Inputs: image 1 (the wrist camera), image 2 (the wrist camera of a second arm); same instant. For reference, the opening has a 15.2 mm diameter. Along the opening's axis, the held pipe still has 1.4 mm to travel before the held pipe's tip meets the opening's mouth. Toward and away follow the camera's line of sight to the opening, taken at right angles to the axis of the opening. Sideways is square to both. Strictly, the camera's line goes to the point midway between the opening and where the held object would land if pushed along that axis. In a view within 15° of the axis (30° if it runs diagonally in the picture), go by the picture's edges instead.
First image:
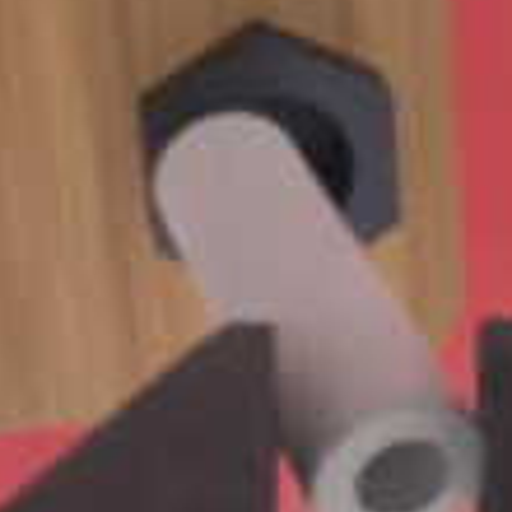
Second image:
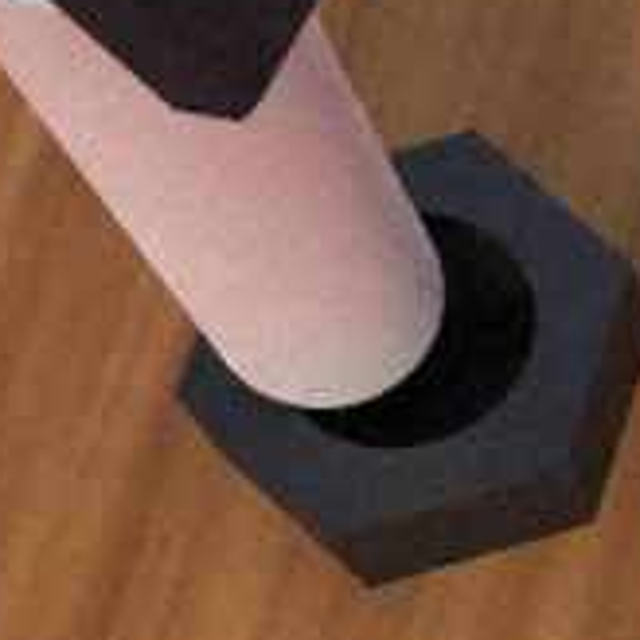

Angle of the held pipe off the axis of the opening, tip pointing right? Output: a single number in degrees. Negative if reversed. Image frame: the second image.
-1
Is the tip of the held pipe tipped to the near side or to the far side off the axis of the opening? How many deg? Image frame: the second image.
11° to the far side
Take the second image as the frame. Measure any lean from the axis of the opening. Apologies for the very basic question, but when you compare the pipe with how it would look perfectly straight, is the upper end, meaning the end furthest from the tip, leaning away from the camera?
No
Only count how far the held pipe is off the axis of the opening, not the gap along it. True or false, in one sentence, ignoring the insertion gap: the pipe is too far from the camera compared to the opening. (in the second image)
True, it is too far from the camera.
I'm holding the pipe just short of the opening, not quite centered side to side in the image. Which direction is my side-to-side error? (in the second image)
Leftward.
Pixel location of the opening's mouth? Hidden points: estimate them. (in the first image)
(274, 173)
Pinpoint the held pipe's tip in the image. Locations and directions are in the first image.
(227, 179)
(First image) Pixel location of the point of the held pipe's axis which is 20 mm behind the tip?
(288, 286)
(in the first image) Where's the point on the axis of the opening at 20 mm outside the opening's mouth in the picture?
(305, 258)
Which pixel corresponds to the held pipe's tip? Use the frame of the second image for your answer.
(324, 294)
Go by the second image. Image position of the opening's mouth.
(404, 328)
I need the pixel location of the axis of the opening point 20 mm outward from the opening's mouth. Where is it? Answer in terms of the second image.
(282, 129)
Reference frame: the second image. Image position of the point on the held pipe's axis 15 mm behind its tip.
(256, 186)
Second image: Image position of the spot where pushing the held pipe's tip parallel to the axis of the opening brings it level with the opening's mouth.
(332, 307)
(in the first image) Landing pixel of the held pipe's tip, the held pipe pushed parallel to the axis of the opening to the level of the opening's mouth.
(225, 174)
